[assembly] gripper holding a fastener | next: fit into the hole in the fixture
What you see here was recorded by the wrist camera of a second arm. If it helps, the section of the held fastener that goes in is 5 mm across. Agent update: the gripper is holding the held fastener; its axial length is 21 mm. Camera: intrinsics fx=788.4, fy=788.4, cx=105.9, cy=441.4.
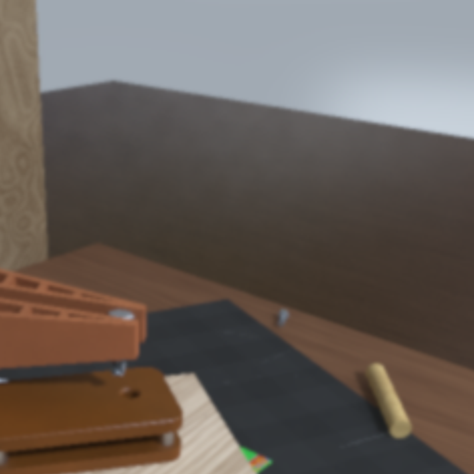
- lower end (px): [117, 372]

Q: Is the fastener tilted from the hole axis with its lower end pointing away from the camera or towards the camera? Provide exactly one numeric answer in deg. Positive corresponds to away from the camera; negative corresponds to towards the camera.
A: -4.8
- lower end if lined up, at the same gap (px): [130, 373]
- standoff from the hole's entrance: 7.6 mm
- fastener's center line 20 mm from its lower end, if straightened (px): [117, 318]
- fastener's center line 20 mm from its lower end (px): [120, 316]
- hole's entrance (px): [130, 392]
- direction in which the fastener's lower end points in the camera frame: [-0.05, 0.88, 0.48]

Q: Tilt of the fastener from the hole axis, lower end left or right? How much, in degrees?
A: left, 2.7°
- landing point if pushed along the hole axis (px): [117, 392]

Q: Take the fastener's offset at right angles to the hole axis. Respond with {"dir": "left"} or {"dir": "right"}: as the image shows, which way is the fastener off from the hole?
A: {"dir": "left"}

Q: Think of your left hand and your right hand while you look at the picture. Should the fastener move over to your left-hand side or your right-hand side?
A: It should move over to the right-hand side.
